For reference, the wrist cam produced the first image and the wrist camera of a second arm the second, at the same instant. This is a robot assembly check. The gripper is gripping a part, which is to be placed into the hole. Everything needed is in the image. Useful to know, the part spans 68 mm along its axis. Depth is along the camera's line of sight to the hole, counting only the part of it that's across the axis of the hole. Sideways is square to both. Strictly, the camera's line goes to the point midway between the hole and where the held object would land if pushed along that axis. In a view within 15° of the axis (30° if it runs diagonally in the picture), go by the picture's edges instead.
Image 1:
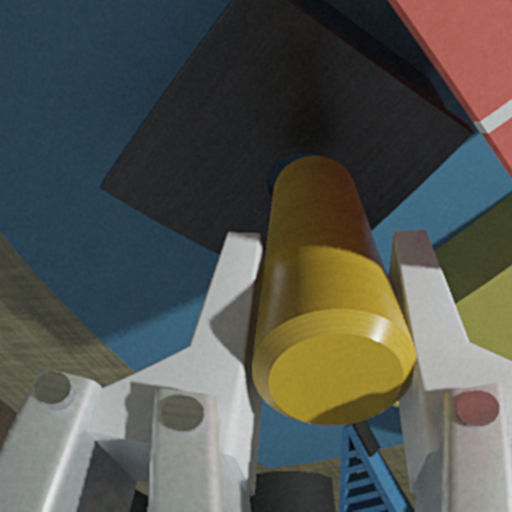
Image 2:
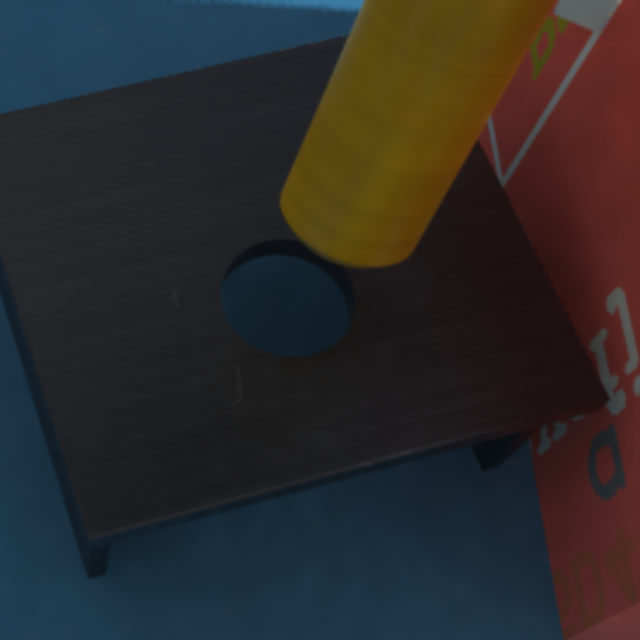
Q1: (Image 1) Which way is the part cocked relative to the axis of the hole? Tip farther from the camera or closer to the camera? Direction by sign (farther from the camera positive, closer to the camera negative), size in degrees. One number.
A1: 20

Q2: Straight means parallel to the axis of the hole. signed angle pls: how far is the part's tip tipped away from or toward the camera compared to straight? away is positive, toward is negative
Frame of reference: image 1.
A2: +20°

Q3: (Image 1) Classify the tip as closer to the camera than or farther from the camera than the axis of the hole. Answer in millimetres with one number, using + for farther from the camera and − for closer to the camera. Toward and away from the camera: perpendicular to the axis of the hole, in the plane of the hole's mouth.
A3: -6.0

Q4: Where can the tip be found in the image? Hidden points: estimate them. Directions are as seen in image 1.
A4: [314, 191]

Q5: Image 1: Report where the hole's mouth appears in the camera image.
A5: [303, 182]

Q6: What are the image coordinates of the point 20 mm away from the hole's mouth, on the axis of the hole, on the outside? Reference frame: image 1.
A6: [307, 235]

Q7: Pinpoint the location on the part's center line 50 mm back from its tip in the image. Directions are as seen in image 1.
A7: [326, 303]

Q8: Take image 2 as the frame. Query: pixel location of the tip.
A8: [342, 230]

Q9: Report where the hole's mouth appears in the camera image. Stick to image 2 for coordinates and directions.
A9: [287, 296]

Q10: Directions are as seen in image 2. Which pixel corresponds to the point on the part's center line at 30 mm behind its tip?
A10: [446, 22]

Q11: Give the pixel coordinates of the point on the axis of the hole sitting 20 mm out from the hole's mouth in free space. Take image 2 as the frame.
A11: [320, 214]

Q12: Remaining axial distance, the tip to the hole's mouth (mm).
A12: 11.2 mm

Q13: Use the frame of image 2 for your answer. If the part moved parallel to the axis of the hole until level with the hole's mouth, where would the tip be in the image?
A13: [323, 274]

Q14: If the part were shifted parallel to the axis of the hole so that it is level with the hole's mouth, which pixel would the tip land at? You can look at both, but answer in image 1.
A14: [311, 164]
